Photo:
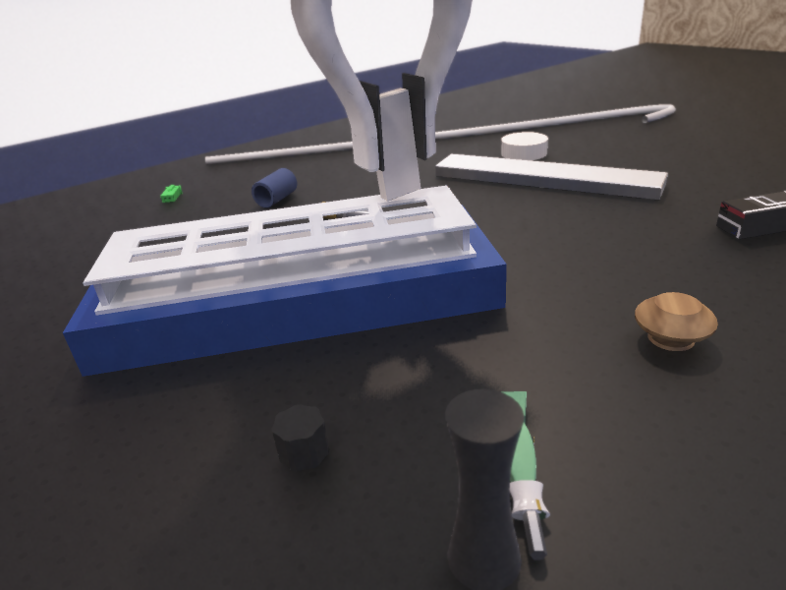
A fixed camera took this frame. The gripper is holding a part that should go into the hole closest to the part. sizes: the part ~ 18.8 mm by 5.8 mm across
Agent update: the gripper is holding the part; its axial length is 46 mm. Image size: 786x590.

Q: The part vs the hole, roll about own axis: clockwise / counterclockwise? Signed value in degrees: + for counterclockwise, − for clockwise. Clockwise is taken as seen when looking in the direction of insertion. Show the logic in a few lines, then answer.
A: Across its tip, its midline runs from (385, 200) to (416, 188)
Matched to the hole, that would run from (382, 197) to (419, 190)
So it's rolled about 22° counterclockwise
Final answer: 22

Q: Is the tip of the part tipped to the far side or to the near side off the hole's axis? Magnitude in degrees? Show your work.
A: If it were straight, the part would be seen about 69° from end-on
It's seen about 68° from end-on
Its top leans 69 - 68 = 1° to the near side, so its tip points to the far side
Final answer: Far side, 1°

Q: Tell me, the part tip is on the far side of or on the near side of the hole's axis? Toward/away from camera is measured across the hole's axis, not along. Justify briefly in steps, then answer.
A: Tip at (401, 194), hole at (404, 204)
Gap along the axis ≈ 3.8 mm
Pushed straight in, it lands at (401, 201)
Its miss has a component of 2.7 px to the far side
Scale that way ≈ 0.8 px/mm
Offset = 2.7 / 0.8 = 3.4 mm
Final answer: Far side

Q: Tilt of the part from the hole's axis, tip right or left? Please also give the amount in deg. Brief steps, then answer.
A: Tip at (401, 194)
30 mm back along its center line: (391, 130)
If it were straight, that would be at (396, 130)
The difference has a component of 4.5 px left
At about 2.26 px/mm, that's 4.5 / 2.26 = 2.0 mm
Its top leans asin(2.0 / 30) = 4° that way, so its tip points right
Final answer: Right, 4°

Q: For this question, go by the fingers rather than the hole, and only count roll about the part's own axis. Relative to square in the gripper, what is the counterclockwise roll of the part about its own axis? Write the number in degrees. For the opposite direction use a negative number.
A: 0
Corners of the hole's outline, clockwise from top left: (380, 204), (425, 197), (429, 204), (383, 210)
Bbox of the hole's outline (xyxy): [380, 197, 429, 210]
